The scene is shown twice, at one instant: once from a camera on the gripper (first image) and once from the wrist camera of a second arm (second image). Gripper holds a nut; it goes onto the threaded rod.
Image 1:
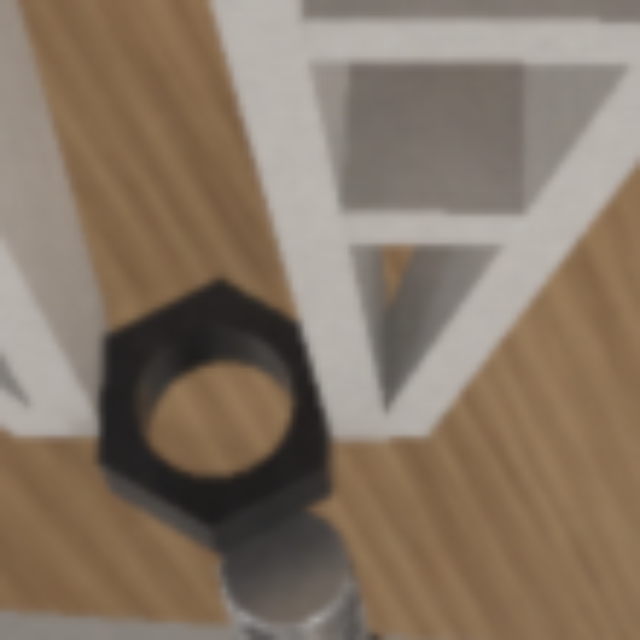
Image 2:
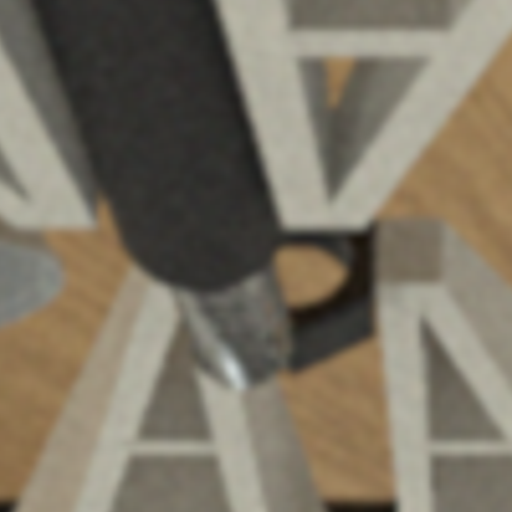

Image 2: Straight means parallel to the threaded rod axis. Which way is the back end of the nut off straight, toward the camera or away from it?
Toward the camera, by 6°.
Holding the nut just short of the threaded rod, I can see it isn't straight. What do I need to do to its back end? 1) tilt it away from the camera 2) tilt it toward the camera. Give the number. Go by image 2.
1
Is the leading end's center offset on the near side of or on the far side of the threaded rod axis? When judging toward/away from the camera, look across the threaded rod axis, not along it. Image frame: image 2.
far side
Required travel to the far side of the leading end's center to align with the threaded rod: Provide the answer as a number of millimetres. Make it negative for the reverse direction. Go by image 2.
-5.0
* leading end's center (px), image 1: (225, 434)
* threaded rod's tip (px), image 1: (285, 566)
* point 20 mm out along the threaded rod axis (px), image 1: (234, 378)
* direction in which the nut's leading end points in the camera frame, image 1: [-0.05, 0.27, 0.96]
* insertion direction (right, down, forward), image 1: [-0.02, 0.38, 0.93]
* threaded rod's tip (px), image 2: (242, 343)
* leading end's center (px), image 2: (295, 255)
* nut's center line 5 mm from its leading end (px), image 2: (298, 293)
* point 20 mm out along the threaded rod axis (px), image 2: (272, 447)
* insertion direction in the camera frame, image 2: [0.00, -0.37, -0.93]
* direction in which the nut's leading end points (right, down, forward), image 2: [0.03, -0.47, -0.88]
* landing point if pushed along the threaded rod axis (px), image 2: (294, 250)
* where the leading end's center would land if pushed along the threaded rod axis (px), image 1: (226, 441)
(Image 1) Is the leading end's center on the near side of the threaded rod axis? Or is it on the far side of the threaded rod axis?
far side
